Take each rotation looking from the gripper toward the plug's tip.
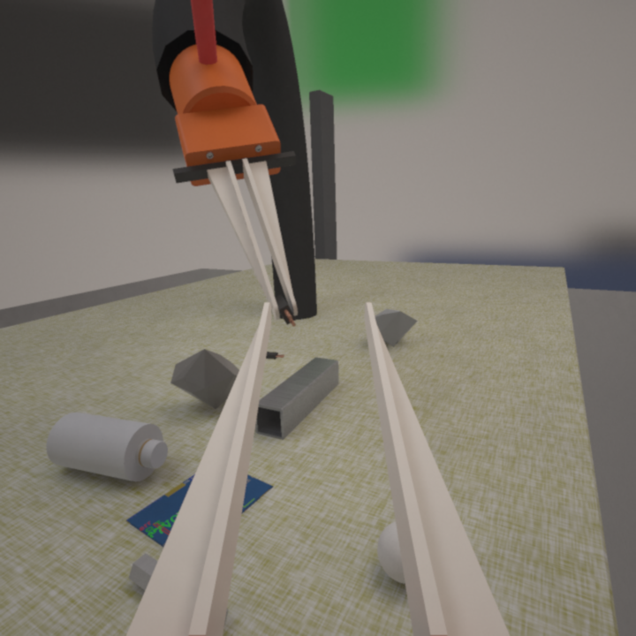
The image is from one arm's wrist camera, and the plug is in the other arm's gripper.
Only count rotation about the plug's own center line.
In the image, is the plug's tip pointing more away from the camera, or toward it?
Toward
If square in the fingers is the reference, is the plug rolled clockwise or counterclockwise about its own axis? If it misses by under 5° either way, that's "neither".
Clockwise
